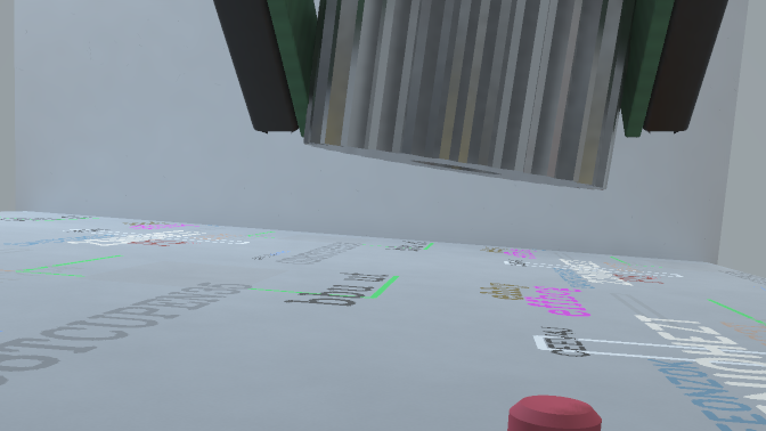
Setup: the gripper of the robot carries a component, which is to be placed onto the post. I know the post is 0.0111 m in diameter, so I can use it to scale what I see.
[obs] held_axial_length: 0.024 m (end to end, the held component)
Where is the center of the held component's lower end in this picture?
[455, 167]
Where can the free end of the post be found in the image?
[556, 404]
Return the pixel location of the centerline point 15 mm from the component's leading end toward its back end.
[473, 42]
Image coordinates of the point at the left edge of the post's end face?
[520, 401]
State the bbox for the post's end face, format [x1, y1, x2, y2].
[520, 395, 592, 414]
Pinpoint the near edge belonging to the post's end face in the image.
[558, 414]
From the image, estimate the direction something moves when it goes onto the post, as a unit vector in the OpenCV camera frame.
[-0.07, 0.99, 0.14]
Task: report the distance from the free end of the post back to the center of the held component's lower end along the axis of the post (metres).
0.0273 m
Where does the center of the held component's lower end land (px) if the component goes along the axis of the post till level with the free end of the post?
[440, 383]
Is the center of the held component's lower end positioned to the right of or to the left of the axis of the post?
left
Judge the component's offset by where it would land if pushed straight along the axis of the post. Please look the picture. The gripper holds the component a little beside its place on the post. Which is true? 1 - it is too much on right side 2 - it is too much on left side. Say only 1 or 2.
2
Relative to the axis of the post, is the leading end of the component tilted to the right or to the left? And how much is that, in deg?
left, 4°
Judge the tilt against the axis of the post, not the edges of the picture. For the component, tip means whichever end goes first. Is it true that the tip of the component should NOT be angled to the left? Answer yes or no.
yes
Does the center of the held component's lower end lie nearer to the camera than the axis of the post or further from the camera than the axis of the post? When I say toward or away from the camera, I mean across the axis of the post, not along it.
further
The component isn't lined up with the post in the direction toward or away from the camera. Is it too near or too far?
Too far
